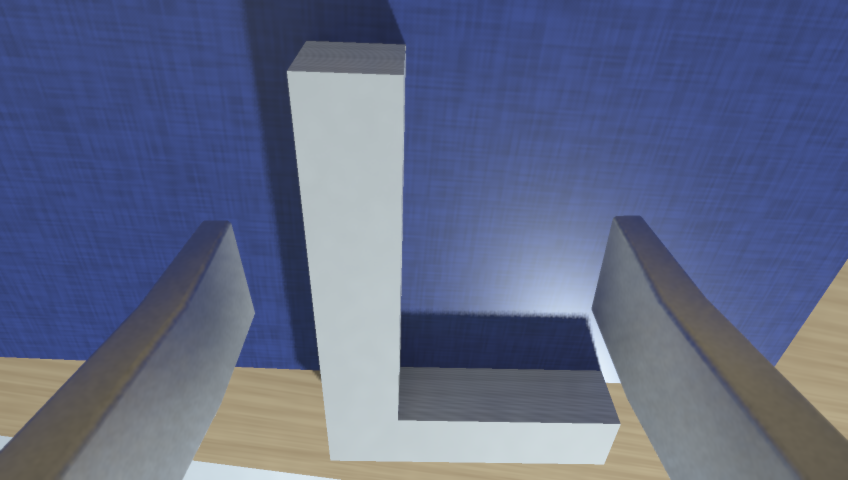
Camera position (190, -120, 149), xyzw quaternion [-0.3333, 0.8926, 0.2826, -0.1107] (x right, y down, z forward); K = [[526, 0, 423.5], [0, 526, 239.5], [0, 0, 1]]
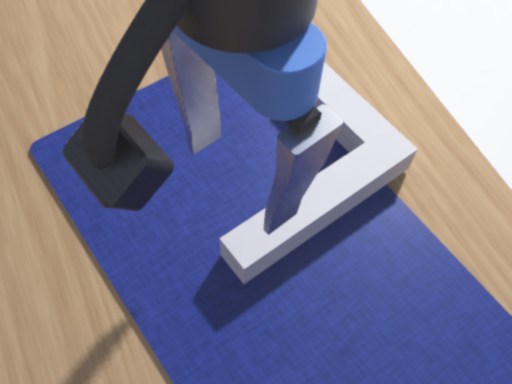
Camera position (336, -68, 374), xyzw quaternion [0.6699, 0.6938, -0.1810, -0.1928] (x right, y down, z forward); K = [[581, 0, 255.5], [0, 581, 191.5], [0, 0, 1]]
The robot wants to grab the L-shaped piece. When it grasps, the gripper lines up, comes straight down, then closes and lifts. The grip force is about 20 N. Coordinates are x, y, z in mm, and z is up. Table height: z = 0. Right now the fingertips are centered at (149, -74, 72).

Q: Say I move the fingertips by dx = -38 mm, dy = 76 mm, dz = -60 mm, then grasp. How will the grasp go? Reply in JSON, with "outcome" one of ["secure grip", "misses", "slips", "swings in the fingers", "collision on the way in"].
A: {"outcome": "secure grip"}
